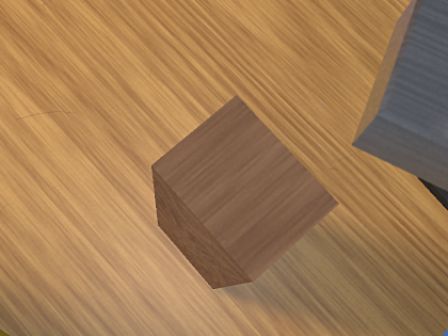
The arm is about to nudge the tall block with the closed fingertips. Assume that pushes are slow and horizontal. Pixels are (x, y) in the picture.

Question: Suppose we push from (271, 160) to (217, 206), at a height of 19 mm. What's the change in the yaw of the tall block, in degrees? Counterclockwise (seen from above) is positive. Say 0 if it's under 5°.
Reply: 19
